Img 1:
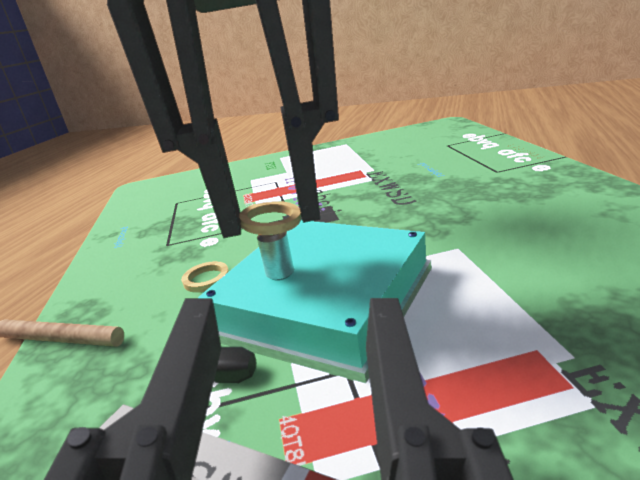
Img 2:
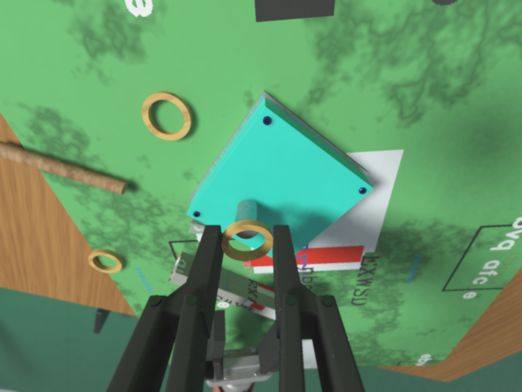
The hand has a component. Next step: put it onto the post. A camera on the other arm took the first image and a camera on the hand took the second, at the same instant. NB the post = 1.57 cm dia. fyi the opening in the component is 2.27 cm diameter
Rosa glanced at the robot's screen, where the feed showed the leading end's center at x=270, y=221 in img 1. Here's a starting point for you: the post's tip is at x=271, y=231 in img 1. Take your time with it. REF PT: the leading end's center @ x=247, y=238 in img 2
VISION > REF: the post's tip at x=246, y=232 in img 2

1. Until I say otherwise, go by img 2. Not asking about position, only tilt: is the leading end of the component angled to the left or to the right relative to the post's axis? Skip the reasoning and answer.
Left

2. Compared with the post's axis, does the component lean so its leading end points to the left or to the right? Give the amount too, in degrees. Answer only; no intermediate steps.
Left, 6.4°
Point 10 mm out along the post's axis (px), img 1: x=267, y=213
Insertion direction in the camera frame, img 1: [0.15, 0.88, 0.46]
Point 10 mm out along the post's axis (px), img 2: x=245, y=244
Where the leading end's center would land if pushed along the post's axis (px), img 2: x=247, y=232
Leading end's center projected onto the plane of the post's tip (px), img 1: x=272, y=231
